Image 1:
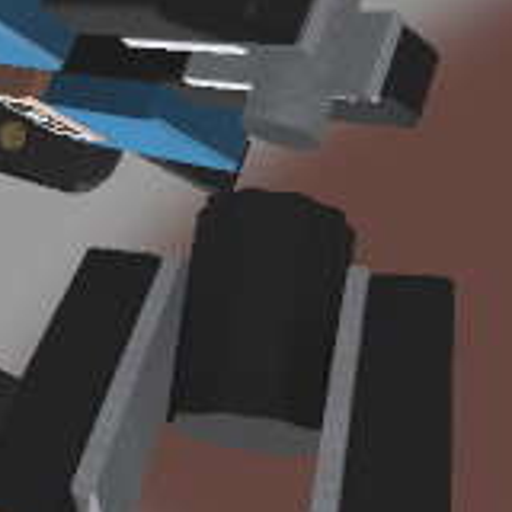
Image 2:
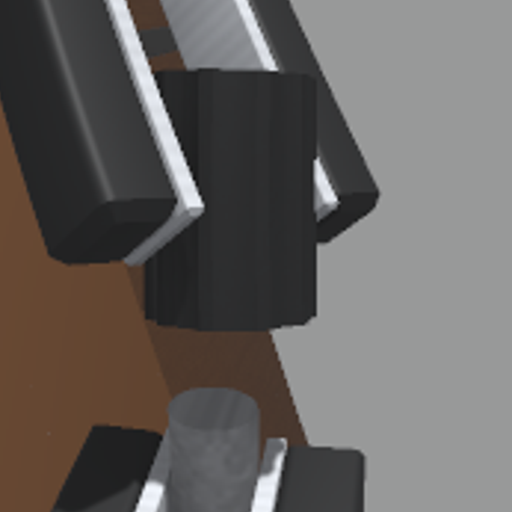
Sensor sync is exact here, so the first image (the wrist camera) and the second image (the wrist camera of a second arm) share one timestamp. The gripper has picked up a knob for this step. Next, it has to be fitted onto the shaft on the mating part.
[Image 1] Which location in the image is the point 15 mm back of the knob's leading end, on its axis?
(260, 358)
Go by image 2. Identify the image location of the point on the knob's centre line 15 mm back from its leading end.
(229, 161)
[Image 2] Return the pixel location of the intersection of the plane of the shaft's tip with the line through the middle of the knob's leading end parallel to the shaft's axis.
(231, 402)
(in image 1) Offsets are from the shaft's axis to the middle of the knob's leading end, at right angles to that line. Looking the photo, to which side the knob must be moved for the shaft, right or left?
Left
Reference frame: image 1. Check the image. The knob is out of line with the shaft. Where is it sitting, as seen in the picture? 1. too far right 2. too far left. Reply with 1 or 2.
1
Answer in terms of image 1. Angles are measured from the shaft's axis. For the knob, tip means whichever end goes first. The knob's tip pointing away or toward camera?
away
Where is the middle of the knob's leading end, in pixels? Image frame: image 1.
(276, 223)
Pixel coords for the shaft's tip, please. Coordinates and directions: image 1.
(280, 135)
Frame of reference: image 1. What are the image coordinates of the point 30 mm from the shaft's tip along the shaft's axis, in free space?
(205, 406)
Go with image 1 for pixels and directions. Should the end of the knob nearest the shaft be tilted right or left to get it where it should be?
right
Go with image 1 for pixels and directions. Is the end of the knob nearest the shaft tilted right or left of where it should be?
left
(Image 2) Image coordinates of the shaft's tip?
(212, 408)
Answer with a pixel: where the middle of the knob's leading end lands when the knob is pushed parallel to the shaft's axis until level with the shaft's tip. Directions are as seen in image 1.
(299, 141)
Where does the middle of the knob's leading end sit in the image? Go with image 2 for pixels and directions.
(230, 317)
